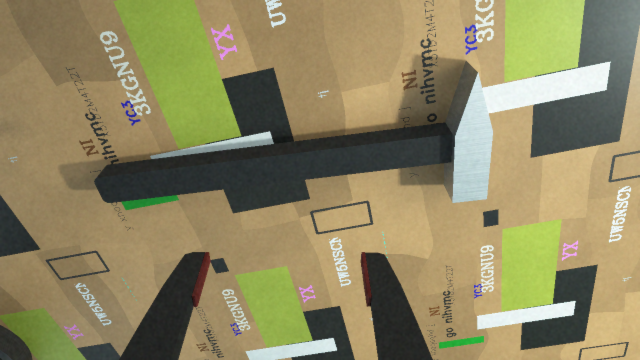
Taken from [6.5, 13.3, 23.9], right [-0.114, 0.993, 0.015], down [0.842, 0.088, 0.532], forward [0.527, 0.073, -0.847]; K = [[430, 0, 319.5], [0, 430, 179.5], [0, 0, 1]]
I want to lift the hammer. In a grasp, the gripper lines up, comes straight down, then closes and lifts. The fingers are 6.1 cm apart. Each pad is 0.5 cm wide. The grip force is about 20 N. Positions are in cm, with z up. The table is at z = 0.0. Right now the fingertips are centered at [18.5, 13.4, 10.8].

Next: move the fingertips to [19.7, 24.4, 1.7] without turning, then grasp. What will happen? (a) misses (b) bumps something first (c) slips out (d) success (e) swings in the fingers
d

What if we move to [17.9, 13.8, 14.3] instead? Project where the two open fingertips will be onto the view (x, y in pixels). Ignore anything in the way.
[200, 315] and [385, 315]

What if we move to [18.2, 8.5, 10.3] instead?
[89, 231] and [241, 232]

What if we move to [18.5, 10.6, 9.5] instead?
[147, 231] and [292, 231]

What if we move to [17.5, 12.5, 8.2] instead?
[199, 197] and [337, 197]
